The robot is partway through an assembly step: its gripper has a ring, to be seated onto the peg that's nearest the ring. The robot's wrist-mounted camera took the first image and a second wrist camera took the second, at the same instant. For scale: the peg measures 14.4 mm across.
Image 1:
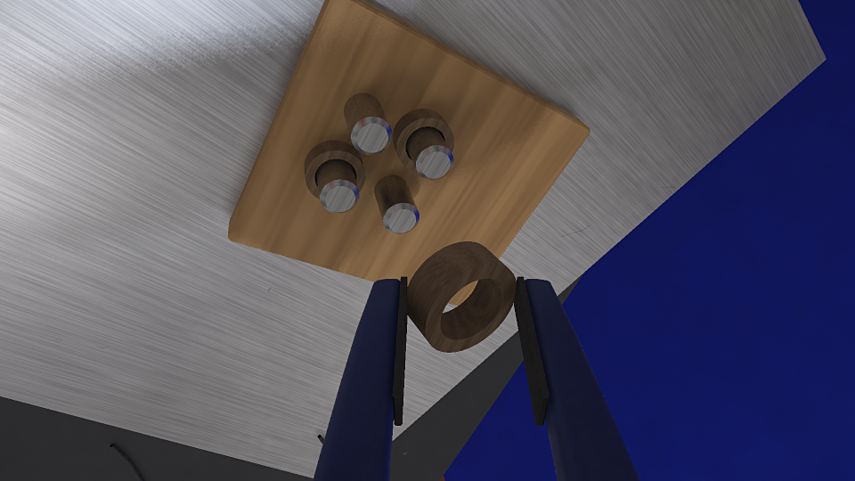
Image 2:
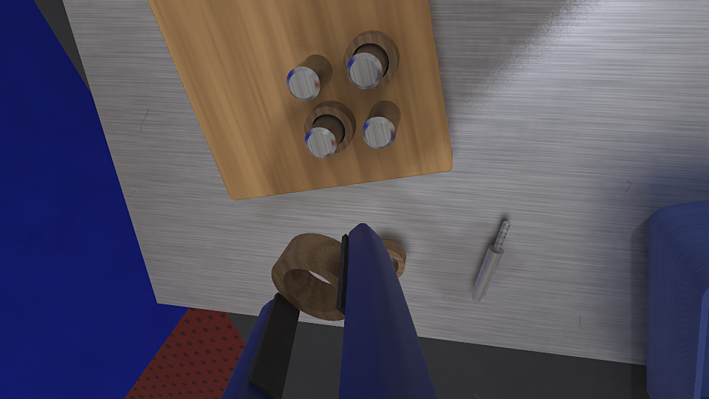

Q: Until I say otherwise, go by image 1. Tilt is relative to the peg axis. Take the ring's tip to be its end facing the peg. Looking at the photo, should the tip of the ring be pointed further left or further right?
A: It should be pointed further right.
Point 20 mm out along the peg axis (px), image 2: (370, 154)
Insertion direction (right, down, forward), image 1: [-0.23, -0.57, 0.79]
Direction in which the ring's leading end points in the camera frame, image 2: [0.38, -0.62, 0.69]
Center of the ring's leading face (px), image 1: (449, 284)
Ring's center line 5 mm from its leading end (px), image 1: (461, 298)
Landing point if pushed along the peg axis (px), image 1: (386, 131)
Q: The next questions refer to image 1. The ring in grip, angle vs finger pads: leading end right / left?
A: Left
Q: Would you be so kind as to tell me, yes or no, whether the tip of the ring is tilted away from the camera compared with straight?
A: No
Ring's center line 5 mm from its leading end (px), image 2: (319, 278)
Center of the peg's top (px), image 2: (378, 134)
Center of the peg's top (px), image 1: (372, 138)
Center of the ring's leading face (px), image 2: (327, 264)
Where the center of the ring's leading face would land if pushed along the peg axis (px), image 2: (372, 144)
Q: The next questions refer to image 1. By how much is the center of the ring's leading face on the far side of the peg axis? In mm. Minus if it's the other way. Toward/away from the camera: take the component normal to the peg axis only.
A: -0.5
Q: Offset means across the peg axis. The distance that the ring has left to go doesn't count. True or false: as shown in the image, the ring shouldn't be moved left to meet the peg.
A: False
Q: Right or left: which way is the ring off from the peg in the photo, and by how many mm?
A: Right, 5.2 mm
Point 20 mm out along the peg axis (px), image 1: (382, 165)
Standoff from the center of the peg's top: 82.2 mm
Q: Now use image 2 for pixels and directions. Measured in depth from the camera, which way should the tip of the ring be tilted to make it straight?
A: Away from the camera
